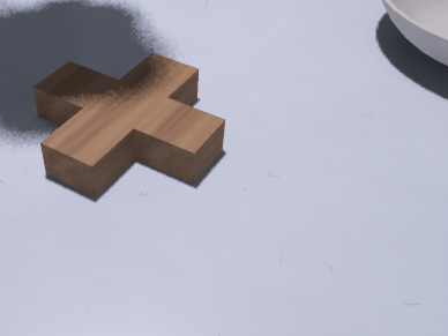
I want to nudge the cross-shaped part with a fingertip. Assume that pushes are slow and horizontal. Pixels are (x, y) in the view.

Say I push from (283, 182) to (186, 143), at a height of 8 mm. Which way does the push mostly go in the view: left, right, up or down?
left

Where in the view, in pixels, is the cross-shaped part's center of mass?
(126, 117)

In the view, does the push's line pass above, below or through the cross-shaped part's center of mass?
Through it

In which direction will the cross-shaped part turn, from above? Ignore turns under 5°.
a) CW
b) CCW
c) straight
c
